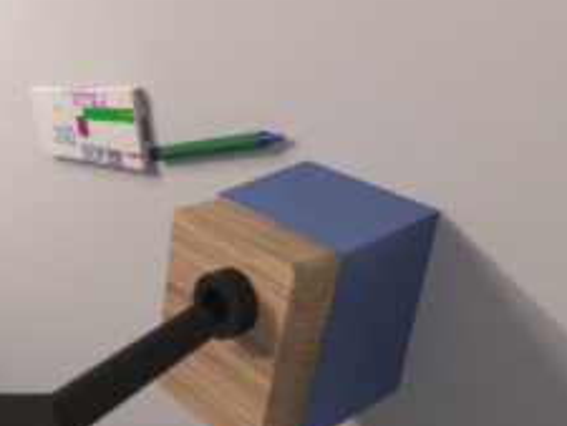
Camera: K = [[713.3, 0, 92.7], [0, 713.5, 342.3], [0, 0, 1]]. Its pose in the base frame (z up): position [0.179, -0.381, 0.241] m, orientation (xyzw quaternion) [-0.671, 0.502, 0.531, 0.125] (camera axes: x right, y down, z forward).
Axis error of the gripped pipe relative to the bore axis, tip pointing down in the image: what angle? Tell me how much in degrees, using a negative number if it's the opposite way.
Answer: -9.2

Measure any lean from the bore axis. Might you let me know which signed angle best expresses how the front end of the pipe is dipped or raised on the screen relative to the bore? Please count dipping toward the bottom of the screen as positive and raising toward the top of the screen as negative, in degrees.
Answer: -9.2°

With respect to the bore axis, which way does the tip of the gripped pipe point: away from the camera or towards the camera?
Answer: Away

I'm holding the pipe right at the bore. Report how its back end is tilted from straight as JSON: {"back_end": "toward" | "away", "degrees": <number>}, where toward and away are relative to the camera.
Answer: {"back_end": "toward", "degrees": 19.2}

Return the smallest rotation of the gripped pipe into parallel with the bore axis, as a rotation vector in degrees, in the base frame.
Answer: [-21, -4, 3]

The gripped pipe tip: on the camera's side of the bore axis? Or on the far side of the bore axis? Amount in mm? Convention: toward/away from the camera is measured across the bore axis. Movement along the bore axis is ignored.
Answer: Camera's side, 3.4 mm

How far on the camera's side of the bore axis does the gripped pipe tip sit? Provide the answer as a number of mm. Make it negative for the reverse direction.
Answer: 3.4

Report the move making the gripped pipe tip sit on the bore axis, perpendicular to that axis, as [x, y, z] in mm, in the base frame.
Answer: [0.9, 5.0, -0.1]
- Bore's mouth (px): (214, 307)
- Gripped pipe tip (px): (199, 323)
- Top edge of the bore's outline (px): (208, 288)
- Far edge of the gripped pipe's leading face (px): (184, 329)
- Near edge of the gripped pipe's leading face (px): (215, 317)
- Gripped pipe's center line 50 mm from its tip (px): (113, 381)
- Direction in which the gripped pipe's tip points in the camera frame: [0.59, -0.34, 0.73]
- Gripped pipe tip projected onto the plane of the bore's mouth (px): (223, 315)
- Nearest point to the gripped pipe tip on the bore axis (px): (190, 314)
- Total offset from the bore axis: 5.1 mm
